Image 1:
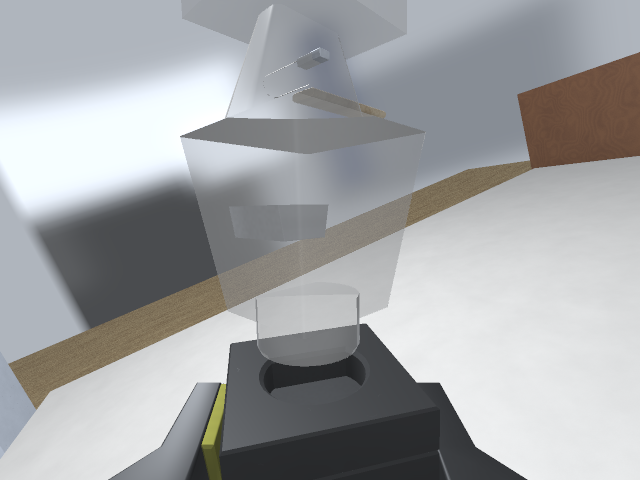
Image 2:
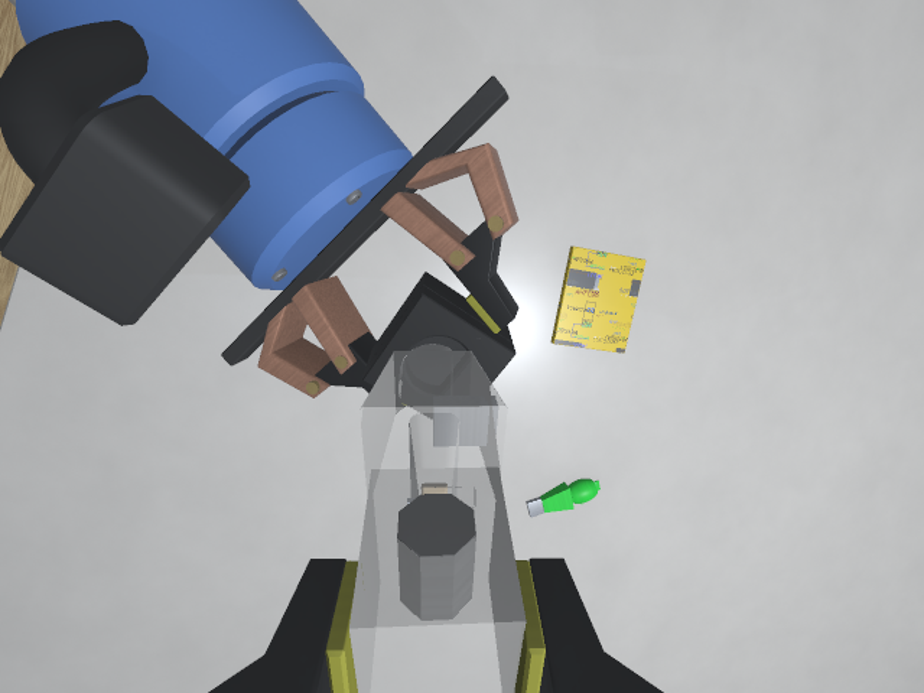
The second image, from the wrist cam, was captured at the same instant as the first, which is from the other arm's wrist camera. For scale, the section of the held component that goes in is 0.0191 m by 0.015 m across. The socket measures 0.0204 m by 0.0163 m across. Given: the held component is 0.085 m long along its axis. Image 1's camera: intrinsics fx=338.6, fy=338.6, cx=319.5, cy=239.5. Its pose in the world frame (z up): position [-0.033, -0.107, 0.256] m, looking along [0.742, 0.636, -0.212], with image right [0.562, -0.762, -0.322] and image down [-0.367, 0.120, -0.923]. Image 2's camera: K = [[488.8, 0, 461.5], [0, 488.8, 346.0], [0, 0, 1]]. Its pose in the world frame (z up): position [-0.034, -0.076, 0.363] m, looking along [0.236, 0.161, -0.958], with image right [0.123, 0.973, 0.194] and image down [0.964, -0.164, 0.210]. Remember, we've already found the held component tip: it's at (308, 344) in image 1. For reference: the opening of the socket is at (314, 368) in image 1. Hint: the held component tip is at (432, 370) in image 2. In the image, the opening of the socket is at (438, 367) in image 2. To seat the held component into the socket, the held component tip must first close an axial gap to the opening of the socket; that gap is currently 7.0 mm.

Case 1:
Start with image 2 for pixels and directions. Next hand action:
Swing the held component's back end 2° to the left and 5° nearer to the camera, pivoting on its tip. Roll it 33° clockwise, as seen from its back end. Shift the held component 1.8 mm to the right and 2.5 mm further from the camera. Then push it straight in.

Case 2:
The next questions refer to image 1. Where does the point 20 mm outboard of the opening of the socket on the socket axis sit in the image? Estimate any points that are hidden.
(308, 272)

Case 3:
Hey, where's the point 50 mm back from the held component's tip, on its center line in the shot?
(301, 66)

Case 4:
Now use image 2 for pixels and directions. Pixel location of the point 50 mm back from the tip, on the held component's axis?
(434, 502)

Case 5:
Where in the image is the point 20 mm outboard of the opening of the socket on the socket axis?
(437, 401)

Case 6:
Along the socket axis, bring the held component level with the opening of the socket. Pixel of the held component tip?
(433, 360)

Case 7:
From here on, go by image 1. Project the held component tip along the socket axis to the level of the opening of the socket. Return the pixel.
(311, 377)
